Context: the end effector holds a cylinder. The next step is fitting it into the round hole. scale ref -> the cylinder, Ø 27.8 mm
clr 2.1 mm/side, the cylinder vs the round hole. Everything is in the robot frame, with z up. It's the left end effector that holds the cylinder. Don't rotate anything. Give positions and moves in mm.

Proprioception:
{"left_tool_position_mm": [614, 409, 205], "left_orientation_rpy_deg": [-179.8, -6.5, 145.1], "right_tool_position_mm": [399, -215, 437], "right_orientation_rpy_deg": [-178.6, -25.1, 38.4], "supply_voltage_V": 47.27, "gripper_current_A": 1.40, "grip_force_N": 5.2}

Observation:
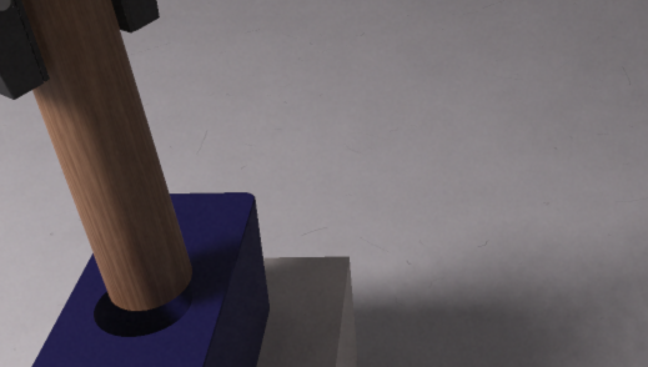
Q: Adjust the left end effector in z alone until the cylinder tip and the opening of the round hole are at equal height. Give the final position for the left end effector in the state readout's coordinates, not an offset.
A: [614, 409, 200]

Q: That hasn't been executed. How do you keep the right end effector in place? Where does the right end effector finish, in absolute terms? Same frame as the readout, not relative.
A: [399, -215, 437]
